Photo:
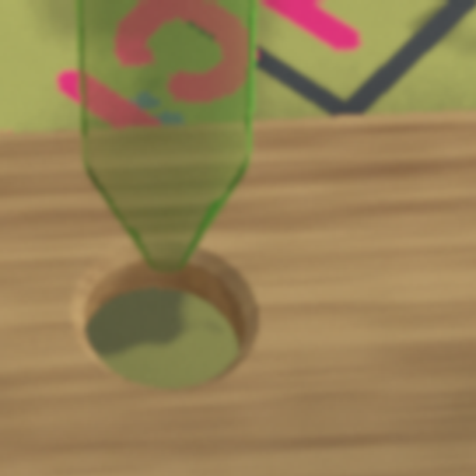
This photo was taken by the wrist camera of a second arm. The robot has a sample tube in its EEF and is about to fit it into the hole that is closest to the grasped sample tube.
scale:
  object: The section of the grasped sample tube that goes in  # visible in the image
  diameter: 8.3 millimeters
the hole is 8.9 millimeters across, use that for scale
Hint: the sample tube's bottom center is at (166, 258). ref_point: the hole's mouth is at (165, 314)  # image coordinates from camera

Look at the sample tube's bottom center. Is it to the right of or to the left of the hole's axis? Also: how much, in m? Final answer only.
0.0004 m left
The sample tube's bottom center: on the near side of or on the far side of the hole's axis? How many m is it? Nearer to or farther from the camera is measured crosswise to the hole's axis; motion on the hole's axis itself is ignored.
0.0014 m to the near side
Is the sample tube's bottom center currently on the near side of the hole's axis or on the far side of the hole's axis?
Near side
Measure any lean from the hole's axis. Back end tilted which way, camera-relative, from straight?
Away from the camera.
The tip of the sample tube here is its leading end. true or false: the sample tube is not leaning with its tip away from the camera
true
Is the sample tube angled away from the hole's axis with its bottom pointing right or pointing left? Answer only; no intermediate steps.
Right
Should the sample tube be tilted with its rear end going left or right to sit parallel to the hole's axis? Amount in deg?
6° right
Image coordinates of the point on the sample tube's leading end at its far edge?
(169, 243)
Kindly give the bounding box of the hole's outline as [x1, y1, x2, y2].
[84, 250, 246, 380]
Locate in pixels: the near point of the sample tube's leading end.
(164, 273)
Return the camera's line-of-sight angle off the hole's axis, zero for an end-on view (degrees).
39
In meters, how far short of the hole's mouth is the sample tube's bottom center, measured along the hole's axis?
0.0061 m
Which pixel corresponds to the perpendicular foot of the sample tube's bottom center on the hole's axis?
(177, 239)
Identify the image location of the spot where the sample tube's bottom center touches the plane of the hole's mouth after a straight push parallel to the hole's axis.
(155, 333)
